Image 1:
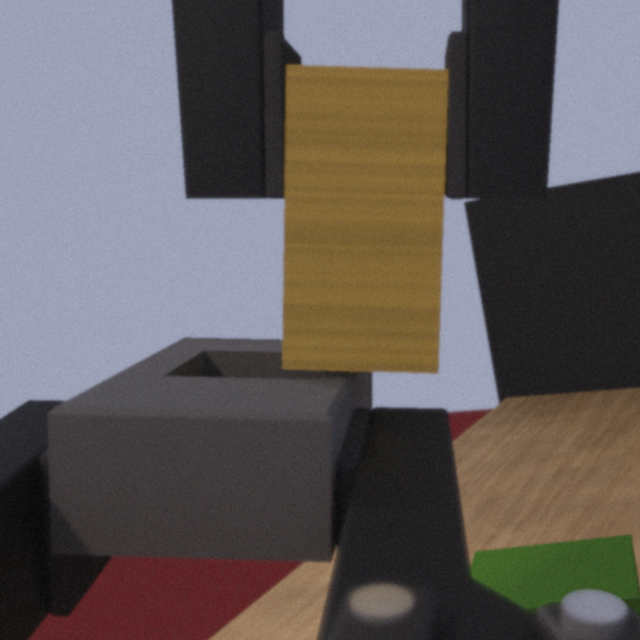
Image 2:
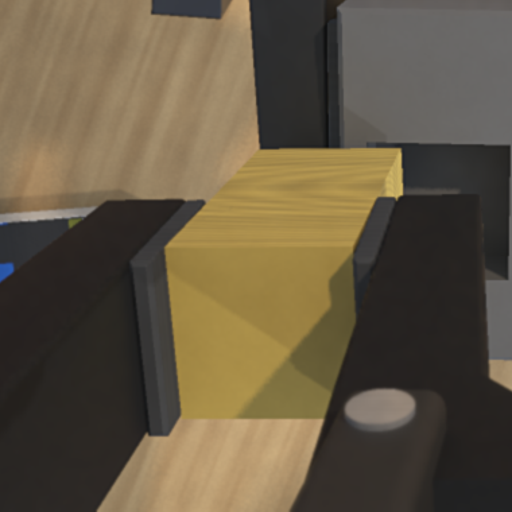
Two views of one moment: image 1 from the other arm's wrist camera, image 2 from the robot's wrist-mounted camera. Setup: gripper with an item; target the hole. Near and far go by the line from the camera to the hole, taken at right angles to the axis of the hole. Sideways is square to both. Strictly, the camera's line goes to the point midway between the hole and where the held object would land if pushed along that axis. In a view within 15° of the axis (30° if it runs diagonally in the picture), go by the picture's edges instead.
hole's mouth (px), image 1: (257, 363)
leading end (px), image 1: (364, 358)
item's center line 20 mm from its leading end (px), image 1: (368, 206)
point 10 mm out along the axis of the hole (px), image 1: (257, 289)
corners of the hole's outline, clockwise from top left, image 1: (162, 376), (203, 350), (339, 353), (320, 379)
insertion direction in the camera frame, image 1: [-0.01, 0.99, 0.12]
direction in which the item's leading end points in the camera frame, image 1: [-0.03, 0.99, 0.12]
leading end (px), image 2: (333, 216)
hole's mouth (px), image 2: (438, 212)
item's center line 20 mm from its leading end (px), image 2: (301, 272)
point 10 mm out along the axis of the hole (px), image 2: (431, 237)
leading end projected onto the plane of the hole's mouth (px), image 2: (335, 214)
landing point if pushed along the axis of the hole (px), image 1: (364, 365)
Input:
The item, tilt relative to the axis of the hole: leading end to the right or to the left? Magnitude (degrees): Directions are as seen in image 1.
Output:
1° left
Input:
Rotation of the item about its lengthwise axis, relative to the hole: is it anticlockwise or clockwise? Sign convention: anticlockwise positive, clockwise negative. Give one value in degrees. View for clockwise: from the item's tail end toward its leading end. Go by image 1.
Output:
2
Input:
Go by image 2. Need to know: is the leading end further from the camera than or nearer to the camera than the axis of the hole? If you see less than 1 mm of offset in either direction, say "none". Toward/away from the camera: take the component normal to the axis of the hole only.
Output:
further
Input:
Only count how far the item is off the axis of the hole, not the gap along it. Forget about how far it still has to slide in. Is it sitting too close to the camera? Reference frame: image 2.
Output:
No
